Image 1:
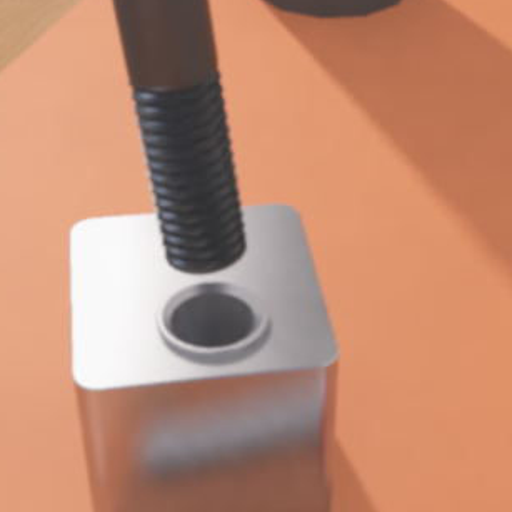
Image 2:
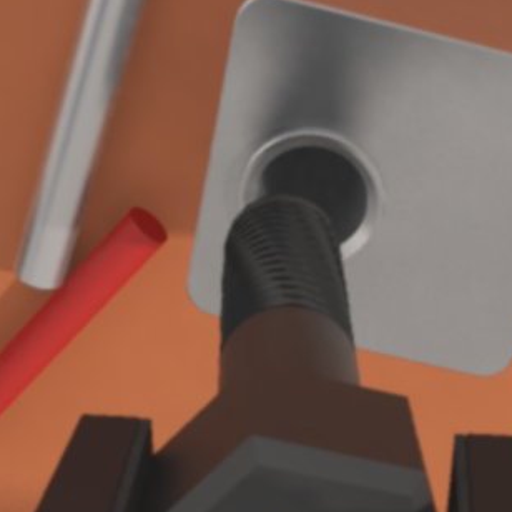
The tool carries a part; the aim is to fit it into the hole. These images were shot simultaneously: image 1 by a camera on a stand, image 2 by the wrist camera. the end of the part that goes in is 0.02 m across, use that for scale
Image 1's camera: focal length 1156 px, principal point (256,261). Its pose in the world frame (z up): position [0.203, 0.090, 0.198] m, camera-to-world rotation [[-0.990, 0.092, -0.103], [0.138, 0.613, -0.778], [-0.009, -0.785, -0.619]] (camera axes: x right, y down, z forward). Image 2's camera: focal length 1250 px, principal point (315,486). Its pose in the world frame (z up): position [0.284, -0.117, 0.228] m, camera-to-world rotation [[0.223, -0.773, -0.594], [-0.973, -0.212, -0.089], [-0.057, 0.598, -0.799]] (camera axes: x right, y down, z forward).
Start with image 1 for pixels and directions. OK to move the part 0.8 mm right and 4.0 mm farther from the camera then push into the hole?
Not yet. Swing the part's back end 6.4 degrees right and 4.0 degrees closer to the camera, pivoting on its tip. Then make that move, and push it straight in.
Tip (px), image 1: (206,252)
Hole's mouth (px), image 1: (212,313)
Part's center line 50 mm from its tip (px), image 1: (170,53)
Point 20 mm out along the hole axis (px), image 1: (209,249)
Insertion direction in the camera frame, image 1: [0.01, 0.79, 0.62]
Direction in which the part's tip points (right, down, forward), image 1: [0.12, 0.82, 0.56]
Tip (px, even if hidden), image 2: (281,248)
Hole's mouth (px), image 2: (310,204)
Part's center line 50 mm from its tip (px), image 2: (289,382)
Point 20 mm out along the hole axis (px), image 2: (303,253)
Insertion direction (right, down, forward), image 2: [0.06, -0.60, 0.80]
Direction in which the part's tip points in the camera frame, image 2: [-0.04, -0.53, 0.85]
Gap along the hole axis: 22.3 mm
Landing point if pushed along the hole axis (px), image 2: (291,194)
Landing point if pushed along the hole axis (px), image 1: (209,324)
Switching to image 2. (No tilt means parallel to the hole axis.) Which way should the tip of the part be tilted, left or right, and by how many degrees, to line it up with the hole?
Right, 4.9 degrees
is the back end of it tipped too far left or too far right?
right
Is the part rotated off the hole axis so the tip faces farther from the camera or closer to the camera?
Farther
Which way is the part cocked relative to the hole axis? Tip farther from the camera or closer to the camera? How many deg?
Farther, 5.8 degrees
